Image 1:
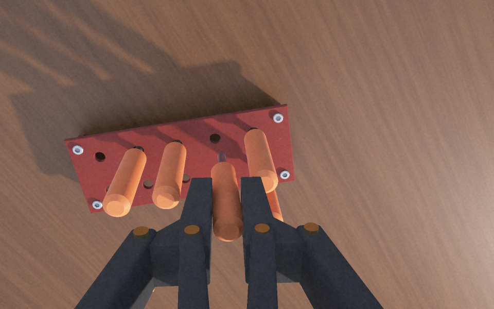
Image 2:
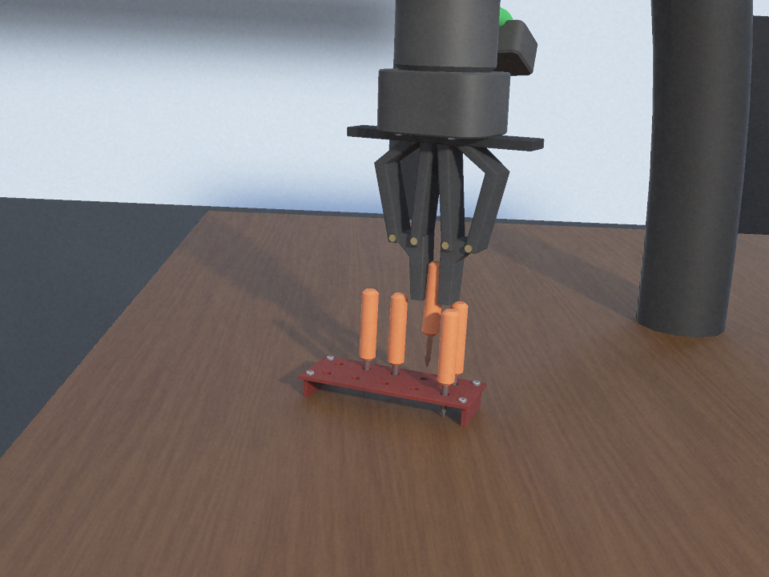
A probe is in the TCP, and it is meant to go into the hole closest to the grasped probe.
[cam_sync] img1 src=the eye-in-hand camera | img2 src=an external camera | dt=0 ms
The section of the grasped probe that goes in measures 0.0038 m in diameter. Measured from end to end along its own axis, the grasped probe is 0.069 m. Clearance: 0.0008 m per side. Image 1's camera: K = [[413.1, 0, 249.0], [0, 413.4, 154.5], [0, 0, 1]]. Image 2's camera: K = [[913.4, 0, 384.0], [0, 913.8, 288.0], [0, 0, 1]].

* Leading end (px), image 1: (220, 151)
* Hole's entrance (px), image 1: (215, 138)
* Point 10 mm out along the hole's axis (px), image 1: (215, 146)
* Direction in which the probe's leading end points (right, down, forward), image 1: [-0.10, -0.41, 0.91]
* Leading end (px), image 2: (426, 367)
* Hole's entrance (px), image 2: (424, 378)
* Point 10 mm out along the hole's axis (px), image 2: (425, 363)
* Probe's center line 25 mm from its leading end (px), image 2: (430, 330)
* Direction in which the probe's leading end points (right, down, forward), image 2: [-0.08, 0.96, 0.25]
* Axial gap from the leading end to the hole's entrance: 9.1 mm
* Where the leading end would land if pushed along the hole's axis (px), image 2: (425, 380)
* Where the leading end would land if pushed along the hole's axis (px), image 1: (220, 143)
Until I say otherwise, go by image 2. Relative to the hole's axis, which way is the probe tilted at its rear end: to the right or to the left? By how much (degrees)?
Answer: 1.9° right
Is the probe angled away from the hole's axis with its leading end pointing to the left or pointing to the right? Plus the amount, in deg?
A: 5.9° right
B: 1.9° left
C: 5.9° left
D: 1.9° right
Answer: B
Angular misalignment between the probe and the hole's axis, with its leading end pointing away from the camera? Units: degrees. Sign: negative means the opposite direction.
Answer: -0.4
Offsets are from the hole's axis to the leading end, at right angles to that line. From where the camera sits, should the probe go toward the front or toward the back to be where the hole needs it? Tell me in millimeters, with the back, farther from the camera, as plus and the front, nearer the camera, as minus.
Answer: +3.8 mm
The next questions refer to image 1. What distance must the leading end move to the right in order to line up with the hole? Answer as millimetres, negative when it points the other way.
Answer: -2.8
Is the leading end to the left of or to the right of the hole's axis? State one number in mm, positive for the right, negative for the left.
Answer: 2.8
